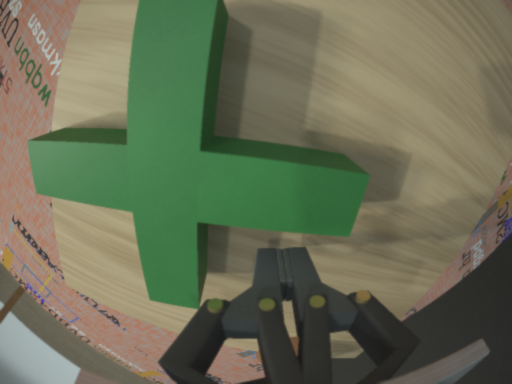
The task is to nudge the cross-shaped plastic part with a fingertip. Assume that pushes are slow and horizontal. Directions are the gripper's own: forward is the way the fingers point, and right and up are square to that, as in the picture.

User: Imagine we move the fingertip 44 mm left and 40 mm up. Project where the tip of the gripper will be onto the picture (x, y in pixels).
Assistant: (160, 169)

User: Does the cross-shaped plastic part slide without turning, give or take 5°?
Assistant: Yes.

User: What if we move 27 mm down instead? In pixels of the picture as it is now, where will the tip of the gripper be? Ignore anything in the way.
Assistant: (278, 300)

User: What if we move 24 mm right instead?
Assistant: (337, 255)

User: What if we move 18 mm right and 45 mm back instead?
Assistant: (355, 349)

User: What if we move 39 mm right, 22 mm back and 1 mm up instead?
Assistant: (387, 284)
